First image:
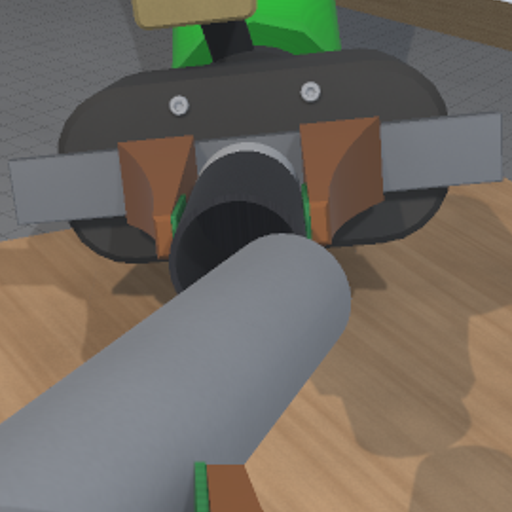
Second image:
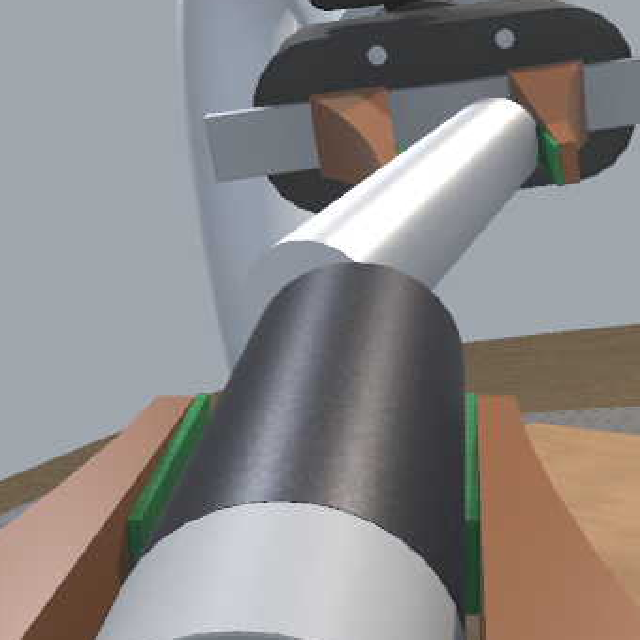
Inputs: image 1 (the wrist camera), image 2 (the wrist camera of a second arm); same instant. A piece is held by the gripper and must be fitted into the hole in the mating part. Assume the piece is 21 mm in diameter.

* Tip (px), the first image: (285, 298)

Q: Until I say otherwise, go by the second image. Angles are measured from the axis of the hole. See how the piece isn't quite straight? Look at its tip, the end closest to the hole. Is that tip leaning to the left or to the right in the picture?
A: Left

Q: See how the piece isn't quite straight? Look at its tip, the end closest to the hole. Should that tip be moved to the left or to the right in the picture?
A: Right
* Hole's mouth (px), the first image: (238, 263)

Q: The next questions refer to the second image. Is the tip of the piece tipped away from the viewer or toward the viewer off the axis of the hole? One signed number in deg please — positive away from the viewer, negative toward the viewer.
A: +7

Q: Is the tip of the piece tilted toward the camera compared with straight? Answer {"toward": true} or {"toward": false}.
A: {"toward": false}
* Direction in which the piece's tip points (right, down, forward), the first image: [0.38, -0.28, 0.88]
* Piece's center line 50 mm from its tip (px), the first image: (169, 412)
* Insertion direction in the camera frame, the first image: [0.10, -0.30, 0.95]
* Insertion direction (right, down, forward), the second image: [0.00, 0.30, -0.96]
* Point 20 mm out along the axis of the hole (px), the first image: (234, 294)
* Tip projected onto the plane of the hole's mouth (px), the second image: (288, 373)

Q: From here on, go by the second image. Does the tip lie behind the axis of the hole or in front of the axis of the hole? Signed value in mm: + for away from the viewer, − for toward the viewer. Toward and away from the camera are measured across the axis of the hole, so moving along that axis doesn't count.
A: +4

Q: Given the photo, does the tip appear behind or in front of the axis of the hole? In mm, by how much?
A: Behind, 4 mm
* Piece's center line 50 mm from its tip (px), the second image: (425, 208)
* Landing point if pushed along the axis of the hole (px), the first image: (284, 266)
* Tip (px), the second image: (312, 313)
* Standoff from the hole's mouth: 19 mm
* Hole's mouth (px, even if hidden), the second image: (357, 362)
